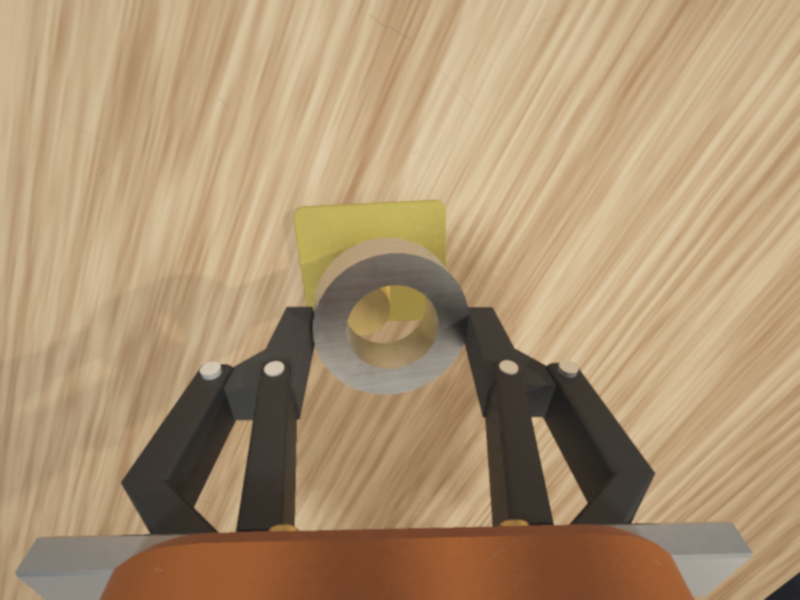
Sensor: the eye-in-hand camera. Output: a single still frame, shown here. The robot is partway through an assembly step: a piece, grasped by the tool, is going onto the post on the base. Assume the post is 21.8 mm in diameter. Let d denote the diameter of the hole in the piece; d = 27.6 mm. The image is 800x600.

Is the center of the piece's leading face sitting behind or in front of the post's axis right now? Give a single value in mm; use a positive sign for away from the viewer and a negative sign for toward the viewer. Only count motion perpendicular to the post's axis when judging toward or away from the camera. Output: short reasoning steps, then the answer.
Leading end at x=385, y=306, post at x=360, y=309
Gap along the axis ≈ 12.9 mm
Pushed straight on, it lands at x=385, y=291
Its miss has a component of 18.6 px toward the viewer
Scale that way ≈ 2.53 px/mm
Offset = 18.6 / 2.53 = 7.4 mm
So: -7.4

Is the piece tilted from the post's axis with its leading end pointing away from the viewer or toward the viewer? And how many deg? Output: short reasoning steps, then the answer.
Leading end at x=385, y=306
10 mm back along its center line: x=390, y=319
If it were straight, that would be at x=386, y=319
The difference has a component of 0.3 px toward the viewer
At about 2.91 px/mm, that's 0.3 / 2.91 = 0.1 mm
Its rear end leans asin(0.1 / 10) = 1° that way, so its leading end points away from the viewer
So: 1° away

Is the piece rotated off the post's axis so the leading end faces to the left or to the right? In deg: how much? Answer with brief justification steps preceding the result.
Leading end at x=385, y=306
10 mm back along its center line: x=390, y=319
If it were straight, that would be at x=386, y=319
The difference has a component of 4.0 px to the right
At about 3.22 px/mm, that's 4.0 / 3.22 = 1.2 mm
Its rear end leans asin(1.2 / 10) = 7° that way, so its leading end points to the left
So: 7° left
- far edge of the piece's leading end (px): x=382, y=366
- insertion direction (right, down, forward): [-0.04, -0.41, 0.91]
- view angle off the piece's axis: 25°
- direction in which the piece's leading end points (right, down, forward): [-0.16, -0.40, 0.90]
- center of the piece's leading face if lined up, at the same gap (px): x=358, y=325
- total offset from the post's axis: 11.4 mm
